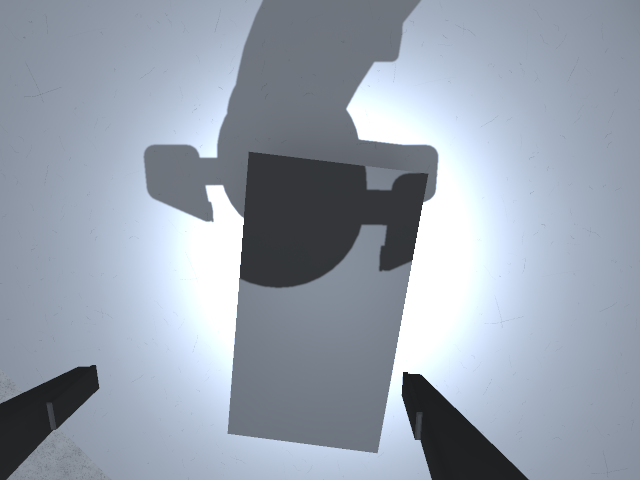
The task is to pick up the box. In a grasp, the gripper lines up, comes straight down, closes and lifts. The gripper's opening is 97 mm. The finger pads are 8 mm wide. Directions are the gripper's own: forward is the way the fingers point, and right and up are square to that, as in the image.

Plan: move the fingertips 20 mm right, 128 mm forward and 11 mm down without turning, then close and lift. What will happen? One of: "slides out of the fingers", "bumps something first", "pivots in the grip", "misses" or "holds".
holds

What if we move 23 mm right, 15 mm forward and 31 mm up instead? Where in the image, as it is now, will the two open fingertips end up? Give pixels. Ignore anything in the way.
(180, 272) and (468, 276)

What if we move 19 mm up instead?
(90, 322) and (405, 328)
